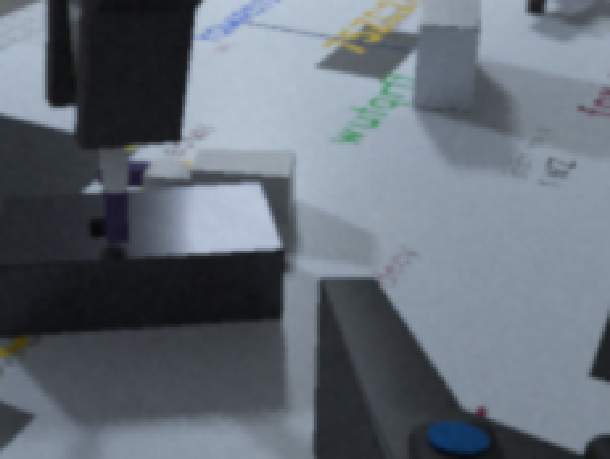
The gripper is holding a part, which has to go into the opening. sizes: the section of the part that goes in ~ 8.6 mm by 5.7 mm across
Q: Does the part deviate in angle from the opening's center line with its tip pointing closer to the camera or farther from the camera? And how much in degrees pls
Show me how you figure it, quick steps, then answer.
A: Tip at (117, 234)
20 mm back along its center line: (113, 162)
If it were straight, that would be at (113, 161)
The difference has a component of 0.5 px closer to the camera
At about 1.9 px/mm, that's 0.5 / 1.9 = 0.3 mm
Its upper end leans asin(0.3 / 20) = 1° that way, so its tip points farther from the camera
Final answer: farther, 1°
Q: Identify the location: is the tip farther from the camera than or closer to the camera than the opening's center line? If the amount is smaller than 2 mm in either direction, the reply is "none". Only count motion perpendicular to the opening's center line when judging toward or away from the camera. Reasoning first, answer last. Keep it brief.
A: Tip at (117, 234), opening at (103, 227)
Gap along the axis ≈ 2.7 mm
Pushed straight in, it lands at (117, 244)
Its miss has a component of 17.4 px closer to the camera
Scale that way ≈ 2.07 px/mm
Offset = 17.4 / 2.07 = 8.4 mm
Final answer: closer
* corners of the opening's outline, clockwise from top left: (89, 218), (116, 217), (117, 236), (89, 238)
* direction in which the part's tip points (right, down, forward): [0.01, 0.90, 0.43]
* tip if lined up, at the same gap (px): (102, 218)
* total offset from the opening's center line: 9.0 mm
